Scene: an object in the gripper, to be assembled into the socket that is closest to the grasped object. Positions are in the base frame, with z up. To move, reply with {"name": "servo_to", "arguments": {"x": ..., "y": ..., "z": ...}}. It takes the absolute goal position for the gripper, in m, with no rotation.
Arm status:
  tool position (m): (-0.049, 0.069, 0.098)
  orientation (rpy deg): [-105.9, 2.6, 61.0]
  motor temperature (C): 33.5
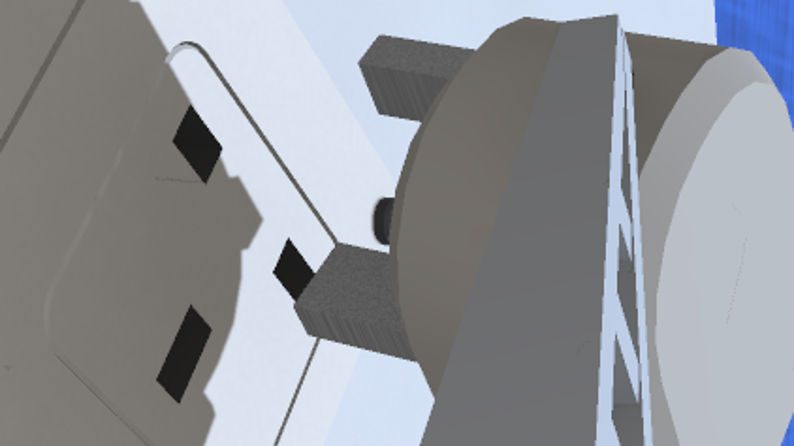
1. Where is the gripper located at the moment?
(-0.049, 0.069, 0.098)
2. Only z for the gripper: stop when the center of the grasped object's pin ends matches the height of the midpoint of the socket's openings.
{"name": "servo_to", "arguments": {"x": -0.049, "y": 0.069, "z": 0.080}}
